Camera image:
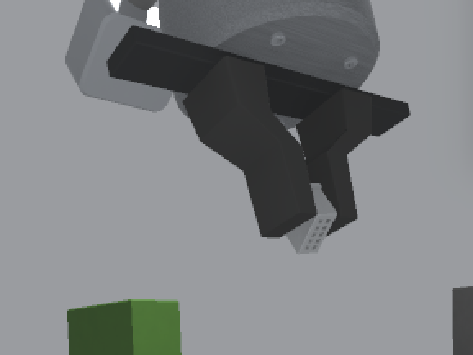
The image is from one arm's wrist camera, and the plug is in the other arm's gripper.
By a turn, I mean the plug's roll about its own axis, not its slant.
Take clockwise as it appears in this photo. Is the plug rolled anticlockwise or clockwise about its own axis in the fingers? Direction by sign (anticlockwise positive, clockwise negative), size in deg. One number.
+10

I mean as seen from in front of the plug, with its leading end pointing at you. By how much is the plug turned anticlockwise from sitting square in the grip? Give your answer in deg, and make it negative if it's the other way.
+10
